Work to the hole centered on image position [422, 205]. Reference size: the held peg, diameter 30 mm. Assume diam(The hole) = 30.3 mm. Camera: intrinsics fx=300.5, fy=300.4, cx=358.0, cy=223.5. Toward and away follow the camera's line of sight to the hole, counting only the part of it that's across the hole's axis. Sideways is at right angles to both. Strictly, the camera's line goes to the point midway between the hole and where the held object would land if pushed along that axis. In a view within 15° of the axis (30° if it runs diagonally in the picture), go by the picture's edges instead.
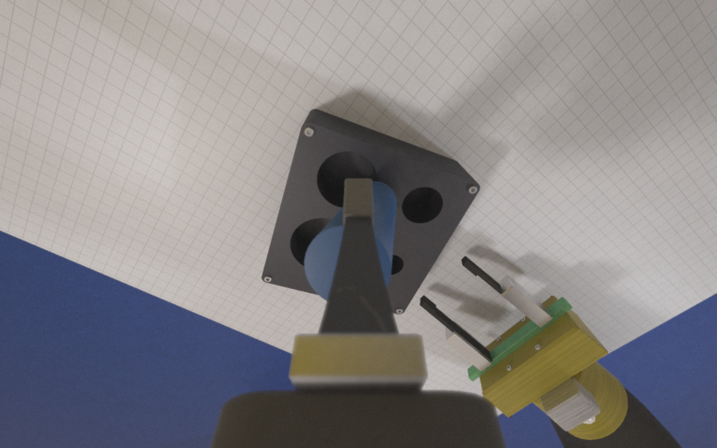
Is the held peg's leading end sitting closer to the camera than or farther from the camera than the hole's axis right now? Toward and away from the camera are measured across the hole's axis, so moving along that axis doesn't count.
closer
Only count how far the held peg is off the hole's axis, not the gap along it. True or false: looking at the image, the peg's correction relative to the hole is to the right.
True
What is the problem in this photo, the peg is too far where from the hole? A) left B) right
A
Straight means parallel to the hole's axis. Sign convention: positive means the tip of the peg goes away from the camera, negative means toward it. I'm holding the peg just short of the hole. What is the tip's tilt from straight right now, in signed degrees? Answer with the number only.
18
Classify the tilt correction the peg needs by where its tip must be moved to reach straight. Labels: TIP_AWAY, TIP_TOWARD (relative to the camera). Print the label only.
TIP_TOWARD
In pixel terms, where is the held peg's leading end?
[375, 202]
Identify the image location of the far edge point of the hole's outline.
[427, 222]
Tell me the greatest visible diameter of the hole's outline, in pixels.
42
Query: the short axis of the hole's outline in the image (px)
35
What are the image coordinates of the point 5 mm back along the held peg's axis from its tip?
[374, 203]
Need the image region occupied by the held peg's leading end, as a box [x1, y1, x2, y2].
[354, 181, 396, 222]
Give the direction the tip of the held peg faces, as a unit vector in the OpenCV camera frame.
[0.14, -0.26, 0.96]
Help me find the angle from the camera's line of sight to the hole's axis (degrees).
31
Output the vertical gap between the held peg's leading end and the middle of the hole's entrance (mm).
5.8
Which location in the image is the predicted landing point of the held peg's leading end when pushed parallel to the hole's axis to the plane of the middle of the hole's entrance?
[374, 198]
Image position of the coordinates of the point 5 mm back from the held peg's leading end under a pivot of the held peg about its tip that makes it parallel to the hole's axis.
[375, 205]
